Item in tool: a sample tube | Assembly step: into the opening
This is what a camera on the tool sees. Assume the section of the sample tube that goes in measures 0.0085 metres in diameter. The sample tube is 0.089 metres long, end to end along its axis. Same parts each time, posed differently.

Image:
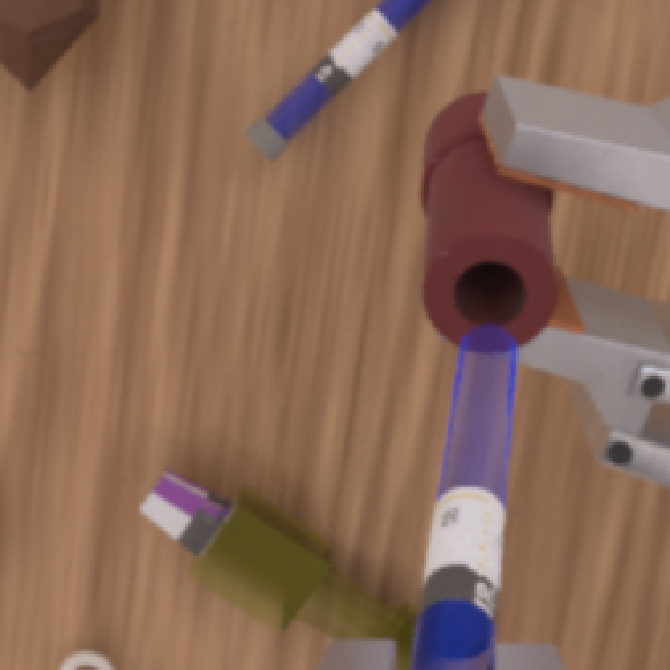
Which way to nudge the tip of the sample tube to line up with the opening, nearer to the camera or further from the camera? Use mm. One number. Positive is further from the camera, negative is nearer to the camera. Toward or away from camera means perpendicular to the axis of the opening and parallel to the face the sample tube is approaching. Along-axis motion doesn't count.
-3

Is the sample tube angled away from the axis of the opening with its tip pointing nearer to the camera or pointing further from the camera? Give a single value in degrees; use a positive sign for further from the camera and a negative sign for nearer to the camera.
0

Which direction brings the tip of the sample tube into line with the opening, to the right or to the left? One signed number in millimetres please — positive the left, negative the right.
0

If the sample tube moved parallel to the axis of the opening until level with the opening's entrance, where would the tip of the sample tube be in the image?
[488, 312]

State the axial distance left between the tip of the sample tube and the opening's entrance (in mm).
12 mm

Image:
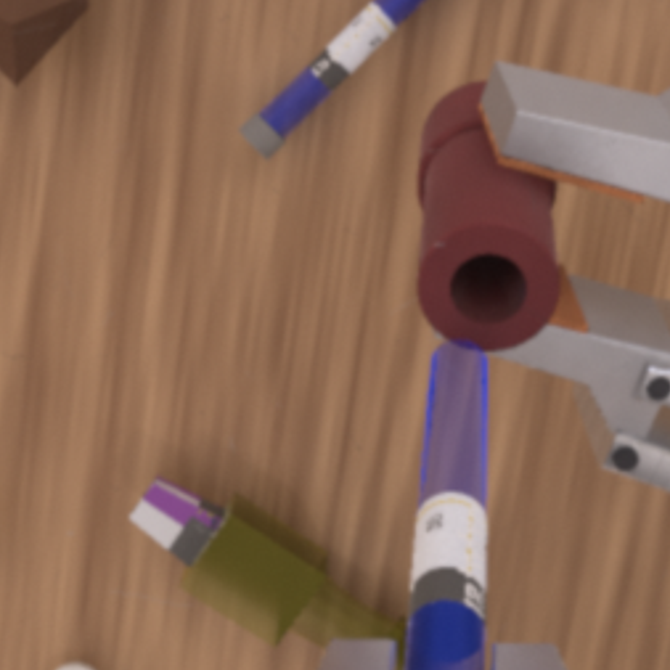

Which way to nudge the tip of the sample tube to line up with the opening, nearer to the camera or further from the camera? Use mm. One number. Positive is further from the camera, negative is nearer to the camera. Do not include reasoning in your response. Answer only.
-11

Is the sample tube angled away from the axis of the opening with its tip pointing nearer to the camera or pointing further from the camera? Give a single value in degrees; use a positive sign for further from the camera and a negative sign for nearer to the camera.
1

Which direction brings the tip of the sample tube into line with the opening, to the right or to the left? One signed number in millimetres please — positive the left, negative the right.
-4

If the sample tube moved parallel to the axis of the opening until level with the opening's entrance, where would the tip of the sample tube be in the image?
[459, 357]

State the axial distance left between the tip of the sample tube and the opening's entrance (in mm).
2 mm

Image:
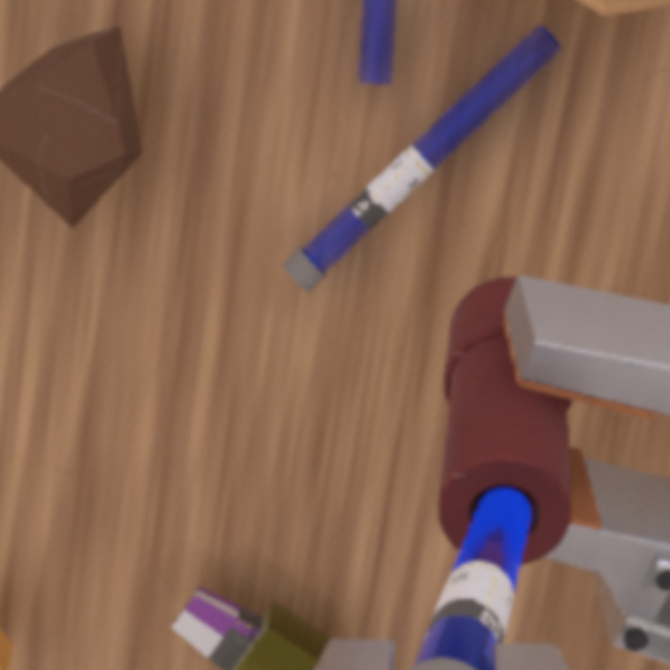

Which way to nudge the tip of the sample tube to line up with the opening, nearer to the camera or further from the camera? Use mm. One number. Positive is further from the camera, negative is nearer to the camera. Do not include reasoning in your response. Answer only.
2

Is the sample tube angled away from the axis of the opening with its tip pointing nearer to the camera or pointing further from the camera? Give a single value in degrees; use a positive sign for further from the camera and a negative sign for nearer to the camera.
21

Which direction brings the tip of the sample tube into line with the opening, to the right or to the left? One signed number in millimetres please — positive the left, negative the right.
0

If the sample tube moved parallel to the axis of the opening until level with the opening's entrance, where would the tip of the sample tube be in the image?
[504, 503]

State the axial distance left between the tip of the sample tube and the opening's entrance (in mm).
3 mm

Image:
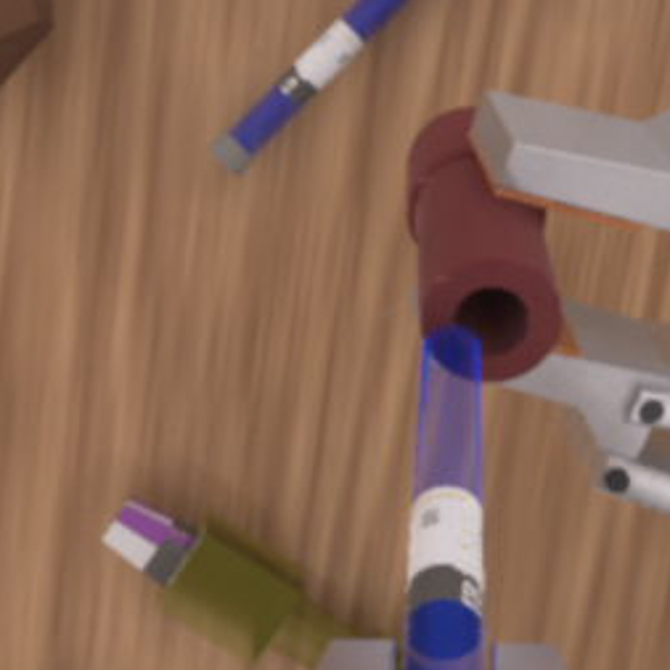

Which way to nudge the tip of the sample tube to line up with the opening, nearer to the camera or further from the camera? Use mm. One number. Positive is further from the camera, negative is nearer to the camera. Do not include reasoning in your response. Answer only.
-3

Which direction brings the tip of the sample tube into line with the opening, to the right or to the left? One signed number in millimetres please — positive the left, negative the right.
-6

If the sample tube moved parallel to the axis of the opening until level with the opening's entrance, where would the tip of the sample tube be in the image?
[451, 347]

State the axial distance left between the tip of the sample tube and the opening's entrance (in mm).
0 mm

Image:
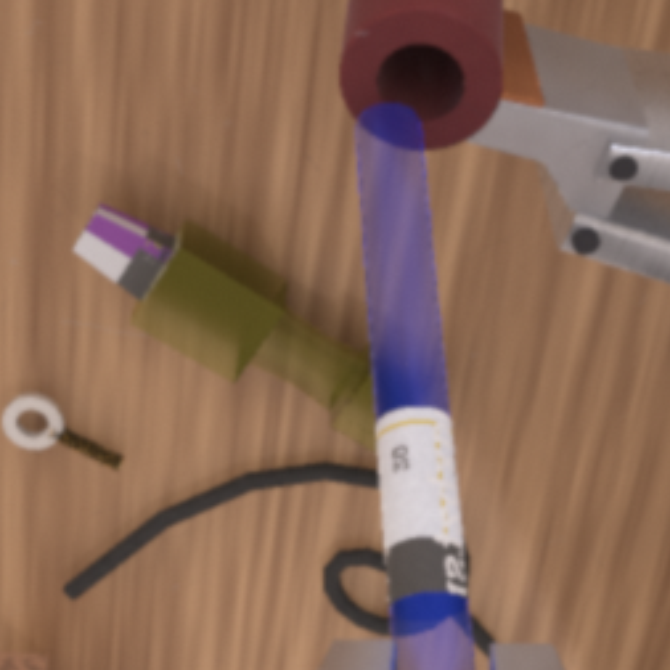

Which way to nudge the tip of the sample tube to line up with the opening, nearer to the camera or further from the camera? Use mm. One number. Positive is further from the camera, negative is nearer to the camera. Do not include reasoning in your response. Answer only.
-5

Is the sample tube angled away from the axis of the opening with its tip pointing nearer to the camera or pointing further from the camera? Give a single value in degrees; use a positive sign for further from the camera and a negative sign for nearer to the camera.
-16

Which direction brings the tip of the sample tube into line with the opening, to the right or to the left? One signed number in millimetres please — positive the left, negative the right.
-4

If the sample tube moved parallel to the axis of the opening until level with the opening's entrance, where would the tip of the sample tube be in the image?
[388, 111]

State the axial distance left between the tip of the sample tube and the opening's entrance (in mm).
3 mm

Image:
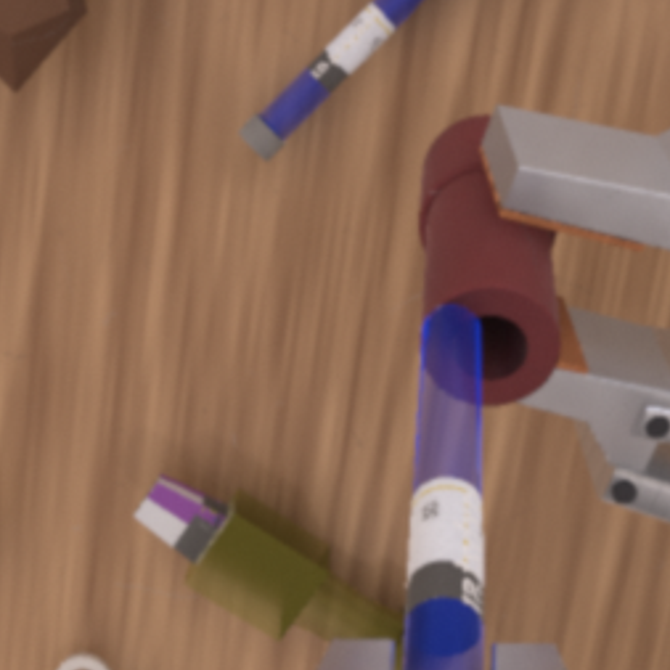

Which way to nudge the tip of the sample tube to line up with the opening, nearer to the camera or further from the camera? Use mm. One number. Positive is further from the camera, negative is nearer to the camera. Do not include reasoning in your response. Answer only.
4

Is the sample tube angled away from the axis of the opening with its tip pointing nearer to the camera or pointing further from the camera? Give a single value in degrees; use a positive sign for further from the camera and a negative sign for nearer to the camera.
0

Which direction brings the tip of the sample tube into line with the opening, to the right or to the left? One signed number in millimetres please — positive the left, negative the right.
-6

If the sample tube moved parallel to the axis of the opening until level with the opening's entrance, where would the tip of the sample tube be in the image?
[451, 327]

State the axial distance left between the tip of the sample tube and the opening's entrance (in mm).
0 mm
